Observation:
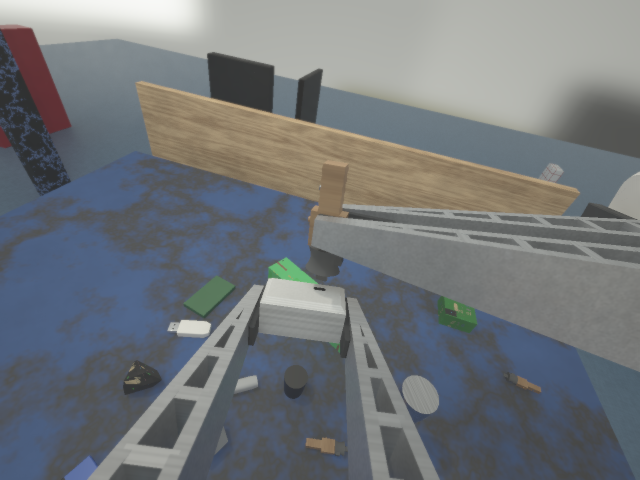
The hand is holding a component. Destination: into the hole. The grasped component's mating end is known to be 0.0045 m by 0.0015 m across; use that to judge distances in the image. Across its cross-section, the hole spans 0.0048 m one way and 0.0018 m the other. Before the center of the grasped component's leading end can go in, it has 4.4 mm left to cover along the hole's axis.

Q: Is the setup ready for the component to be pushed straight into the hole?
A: Not yet. Twist the component 14.0 degrees counterclockwise, as seen from its tail end. Then slide it straight in.
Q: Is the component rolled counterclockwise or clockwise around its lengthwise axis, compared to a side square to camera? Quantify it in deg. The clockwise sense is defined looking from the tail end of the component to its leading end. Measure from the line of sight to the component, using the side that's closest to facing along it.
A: Can't tell exactly from this view: somewhere between 33.0 degrees clockwise and 0.0 degrees. A closer look or another angle would help.
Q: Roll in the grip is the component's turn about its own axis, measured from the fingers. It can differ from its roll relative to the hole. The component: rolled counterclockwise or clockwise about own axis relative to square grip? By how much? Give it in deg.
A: Hard to tell from this view: somewhere between 26.0 degrees clockwise and 7.0 degrees counterclockwise. A closer look or another angle would help.
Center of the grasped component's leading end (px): [321, 279]
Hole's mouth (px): [319, 288]
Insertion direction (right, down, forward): [-0.13, 0.88, 0.46]
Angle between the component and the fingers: 91.5 degrees
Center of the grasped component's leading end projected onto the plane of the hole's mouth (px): [319, 288]
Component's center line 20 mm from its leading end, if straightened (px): [329, 230]
